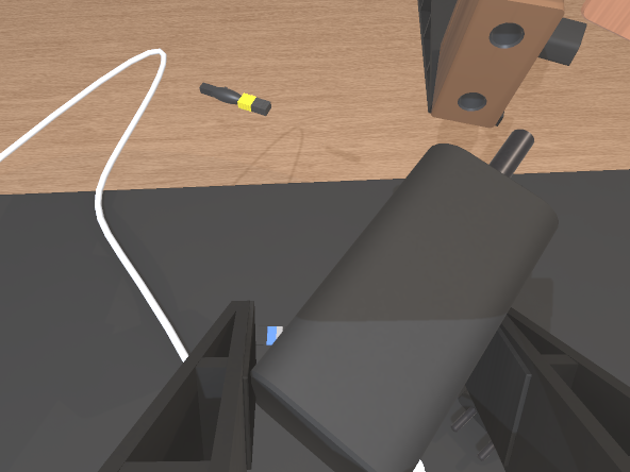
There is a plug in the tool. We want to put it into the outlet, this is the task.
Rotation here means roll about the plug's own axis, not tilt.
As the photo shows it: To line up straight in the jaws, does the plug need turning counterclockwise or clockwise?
counterclockwise

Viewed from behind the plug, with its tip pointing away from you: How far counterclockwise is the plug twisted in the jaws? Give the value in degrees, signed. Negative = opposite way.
-4

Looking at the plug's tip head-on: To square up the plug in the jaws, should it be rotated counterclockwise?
no
